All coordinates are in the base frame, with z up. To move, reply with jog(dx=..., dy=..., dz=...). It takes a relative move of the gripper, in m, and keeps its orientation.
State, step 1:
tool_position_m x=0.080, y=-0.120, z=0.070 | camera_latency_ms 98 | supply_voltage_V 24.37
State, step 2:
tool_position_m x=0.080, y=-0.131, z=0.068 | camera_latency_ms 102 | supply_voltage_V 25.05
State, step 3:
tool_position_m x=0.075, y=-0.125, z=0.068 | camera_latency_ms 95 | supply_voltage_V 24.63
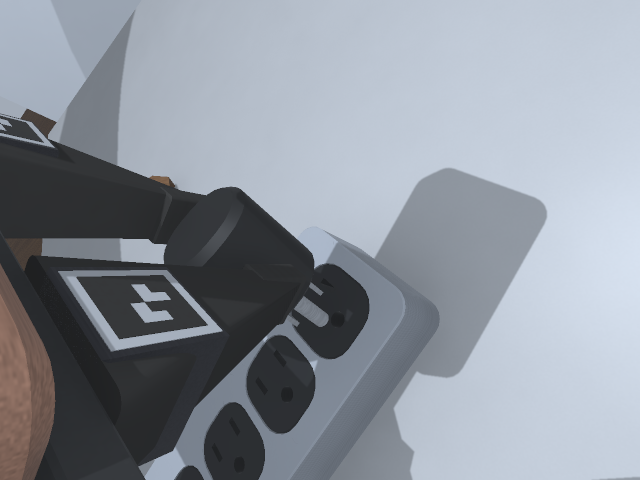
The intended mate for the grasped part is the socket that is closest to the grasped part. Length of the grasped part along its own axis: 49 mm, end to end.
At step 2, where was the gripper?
x=0.080, y=-0.131, z=0.068

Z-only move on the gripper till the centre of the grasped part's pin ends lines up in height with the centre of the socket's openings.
jog(dx=0.000, dy=0.000, dz=-0.008)
